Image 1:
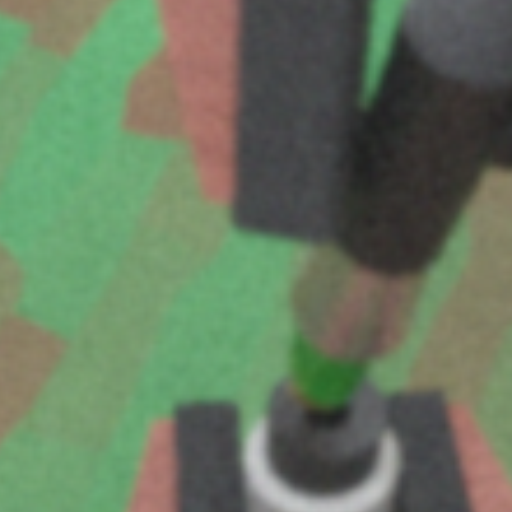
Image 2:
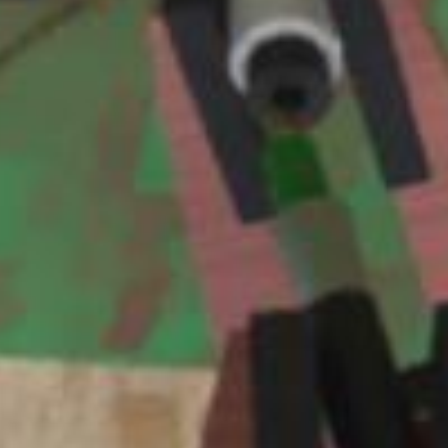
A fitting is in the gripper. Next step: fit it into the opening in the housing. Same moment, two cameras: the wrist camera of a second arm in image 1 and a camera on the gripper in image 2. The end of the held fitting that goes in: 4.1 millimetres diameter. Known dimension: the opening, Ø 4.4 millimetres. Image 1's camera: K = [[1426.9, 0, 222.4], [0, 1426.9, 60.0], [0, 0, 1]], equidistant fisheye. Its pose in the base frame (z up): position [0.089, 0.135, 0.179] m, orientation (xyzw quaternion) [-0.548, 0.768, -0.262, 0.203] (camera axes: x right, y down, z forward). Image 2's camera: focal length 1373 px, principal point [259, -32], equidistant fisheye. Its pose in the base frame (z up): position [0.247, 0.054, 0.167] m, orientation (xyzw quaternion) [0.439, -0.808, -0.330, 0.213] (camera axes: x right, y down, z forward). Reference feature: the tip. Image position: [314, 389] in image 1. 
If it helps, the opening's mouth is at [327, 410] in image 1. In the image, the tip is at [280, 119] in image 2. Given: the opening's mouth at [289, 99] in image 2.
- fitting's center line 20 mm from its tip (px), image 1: [367, 272]
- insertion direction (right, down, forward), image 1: [-0.01, 0.78, 0.63]
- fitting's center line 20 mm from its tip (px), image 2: [322, 260]
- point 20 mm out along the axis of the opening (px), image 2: [299, 217]
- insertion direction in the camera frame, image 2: [-0.04, -0.55, 0.83]
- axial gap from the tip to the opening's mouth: 3 mm
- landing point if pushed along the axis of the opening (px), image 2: [278, 102]
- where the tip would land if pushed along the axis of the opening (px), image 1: [312, 411]
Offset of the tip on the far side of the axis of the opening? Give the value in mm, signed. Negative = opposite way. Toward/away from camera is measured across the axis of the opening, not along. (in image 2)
0
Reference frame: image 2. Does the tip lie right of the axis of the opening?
no
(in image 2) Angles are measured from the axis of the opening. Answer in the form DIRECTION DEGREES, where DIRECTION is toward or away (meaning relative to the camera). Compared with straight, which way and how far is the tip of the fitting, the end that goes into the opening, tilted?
toward 12
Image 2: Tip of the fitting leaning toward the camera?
Yes
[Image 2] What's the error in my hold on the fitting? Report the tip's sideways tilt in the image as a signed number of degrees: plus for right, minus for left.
-10°
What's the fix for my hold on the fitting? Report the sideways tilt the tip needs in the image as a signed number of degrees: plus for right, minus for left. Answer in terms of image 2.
10°
